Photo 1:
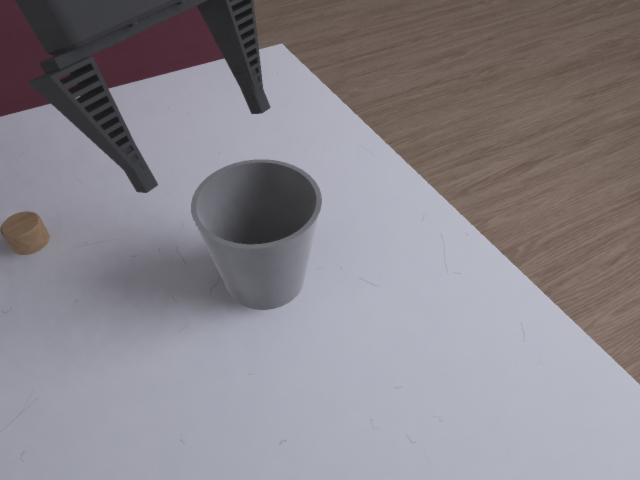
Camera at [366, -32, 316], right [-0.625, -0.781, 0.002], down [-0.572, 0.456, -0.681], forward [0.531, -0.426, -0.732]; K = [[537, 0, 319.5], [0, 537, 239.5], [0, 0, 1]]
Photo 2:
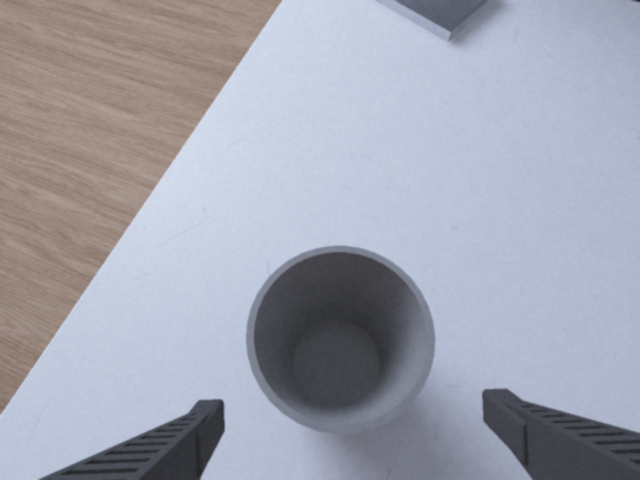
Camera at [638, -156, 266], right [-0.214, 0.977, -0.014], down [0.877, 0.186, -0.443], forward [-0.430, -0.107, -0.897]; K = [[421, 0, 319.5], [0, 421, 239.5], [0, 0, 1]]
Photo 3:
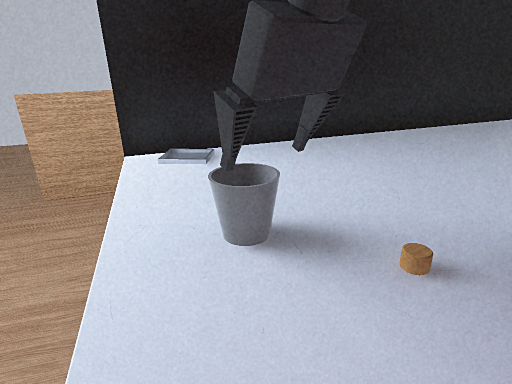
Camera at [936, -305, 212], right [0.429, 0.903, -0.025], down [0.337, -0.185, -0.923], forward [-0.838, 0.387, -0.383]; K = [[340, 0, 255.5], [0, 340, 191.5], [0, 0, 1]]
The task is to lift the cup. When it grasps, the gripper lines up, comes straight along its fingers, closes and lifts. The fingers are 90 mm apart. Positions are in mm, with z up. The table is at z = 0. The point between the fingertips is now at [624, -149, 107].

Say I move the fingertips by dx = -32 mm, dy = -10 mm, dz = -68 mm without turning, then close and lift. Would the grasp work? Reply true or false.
true

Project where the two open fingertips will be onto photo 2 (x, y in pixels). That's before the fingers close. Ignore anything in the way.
[253, 356] and [422, 350]

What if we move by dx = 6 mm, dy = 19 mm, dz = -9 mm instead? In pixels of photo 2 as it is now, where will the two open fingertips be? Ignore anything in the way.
[275, 446] and [525, 437]

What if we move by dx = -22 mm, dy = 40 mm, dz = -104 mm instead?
[340, 403] and [494, 397]
